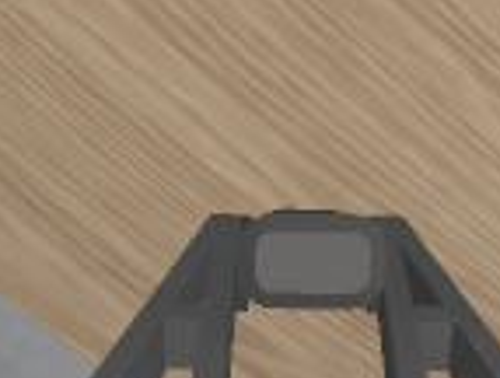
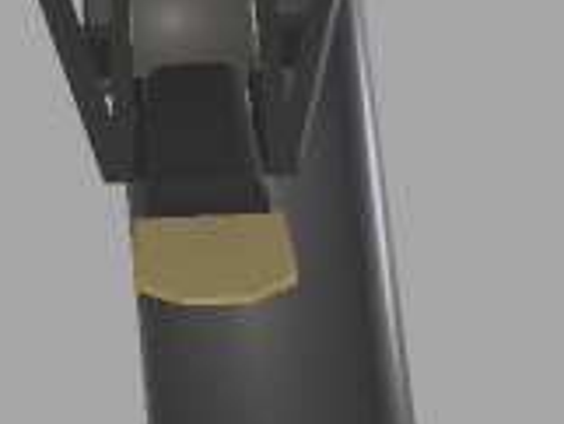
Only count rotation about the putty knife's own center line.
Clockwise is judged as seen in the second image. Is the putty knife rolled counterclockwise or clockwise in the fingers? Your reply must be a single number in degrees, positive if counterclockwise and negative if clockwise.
0.0

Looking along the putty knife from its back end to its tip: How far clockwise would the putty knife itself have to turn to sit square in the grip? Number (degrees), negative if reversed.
0.0
